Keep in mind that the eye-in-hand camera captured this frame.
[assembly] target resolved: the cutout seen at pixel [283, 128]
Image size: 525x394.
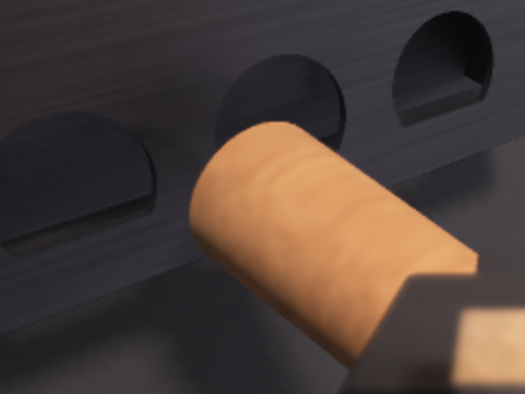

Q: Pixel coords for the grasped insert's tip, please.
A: (257, 194)

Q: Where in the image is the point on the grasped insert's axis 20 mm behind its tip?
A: (356, 269)

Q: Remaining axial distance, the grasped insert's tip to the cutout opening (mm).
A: 12.1 mm

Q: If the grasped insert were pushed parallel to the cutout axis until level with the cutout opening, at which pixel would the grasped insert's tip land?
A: (214, 159)

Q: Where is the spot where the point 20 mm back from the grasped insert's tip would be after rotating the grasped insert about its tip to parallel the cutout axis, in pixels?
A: (339, 260)

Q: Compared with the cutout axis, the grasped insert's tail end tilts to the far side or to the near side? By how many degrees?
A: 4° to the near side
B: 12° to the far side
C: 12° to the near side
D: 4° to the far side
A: B

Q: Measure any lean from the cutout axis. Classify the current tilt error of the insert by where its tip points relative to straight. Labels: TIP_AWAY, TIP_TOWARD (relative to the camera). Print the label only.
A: TIP_TOWARD

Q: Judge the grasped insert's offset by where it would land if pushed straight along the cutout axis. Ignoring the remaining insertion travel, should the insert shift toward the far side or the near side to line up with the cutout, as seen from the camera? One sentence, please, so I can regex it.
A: It should shift toward the far side.

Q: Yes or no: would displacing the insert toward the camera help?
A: No
